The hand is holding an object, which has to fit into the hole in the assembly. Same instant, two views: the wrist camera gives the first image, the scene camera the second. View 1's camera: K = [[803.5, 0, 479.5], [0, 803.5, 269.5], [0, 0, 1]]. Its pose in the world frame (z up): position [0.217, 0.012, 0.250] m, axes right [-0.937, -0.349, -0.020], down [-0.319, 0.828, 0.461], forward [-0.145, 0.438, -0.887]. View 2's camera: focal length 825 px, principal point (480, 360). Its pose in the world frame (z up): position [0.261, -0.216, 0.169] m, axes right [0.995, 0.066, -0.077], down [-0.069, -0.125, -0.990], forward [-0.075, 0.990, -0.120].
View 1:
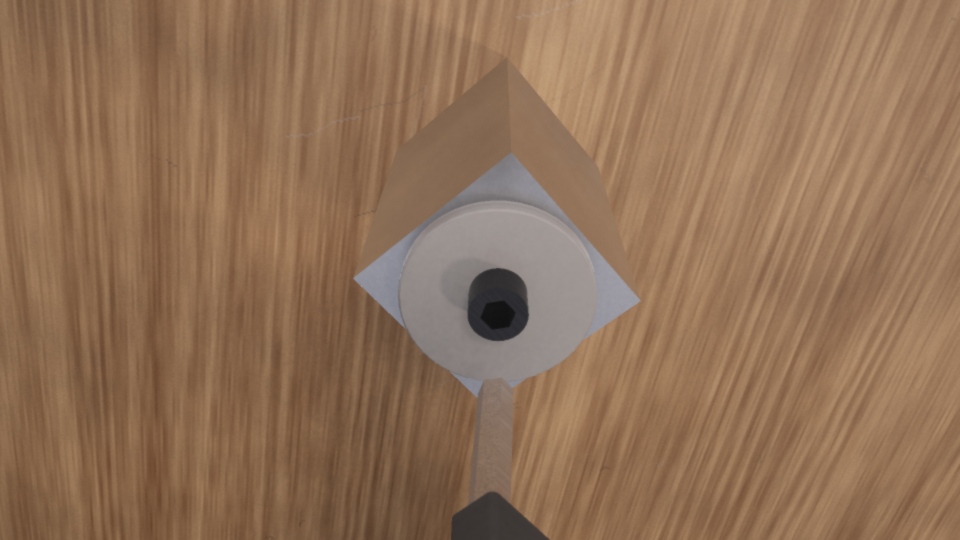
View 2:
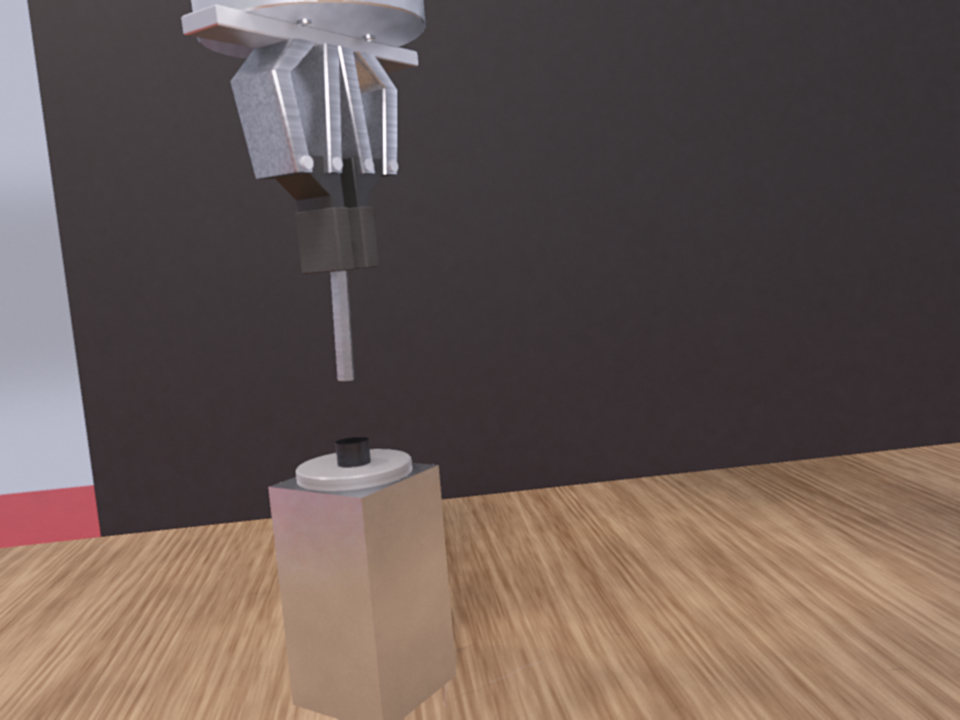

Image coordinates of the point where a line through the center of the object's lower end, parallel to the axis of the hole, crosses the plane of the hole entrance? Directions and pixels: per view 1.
(496, 325)
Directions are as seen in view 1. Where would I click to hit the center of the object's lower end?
(495, 390)
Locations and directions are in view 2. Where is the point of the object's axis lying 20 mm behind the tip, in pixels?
(342, 328)
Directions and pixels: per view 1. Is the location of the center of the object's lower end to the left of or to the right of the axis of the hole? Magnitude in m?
0.0004 m left
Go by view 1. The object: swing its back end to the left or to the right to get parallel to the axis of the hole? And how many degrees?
1.9 deg right
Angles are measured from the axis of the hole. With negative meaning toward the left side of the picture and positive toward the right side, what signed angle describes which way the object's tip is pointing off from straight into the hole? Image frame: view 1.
+1.9°
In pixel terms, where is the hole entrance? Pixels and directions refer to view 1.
(498, 315)
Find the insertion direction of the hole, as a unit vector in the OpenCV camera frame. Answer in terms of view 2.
[0.08, 0.99, 0.12]
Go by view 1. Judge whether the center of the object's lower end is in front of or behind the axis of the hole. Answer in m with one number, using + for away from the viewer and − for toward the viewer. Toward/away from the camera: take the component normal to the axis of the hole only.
0.0025
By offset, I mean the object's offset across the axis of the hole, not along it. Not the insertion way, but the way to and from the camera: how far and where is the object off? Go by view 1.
2.5 mm too far from the camera
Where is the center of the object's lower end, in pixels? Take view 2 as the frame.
(346, 380)
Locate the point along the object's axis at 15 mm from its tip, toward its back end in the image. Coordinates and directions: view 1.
(492, 442)
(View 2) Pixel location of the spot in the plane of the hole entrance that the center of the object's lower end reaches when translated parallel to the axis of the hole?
(352, 439)
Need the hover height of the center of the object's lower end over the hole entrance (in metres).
0.0233
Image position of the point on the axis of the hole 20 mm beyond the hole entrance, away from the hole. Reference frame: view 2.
(347, 389)
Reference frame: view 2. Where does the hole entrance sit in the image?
(352, 440)
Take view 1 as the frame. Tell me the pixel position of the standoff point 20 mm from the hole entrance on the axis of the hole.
(498, 368)
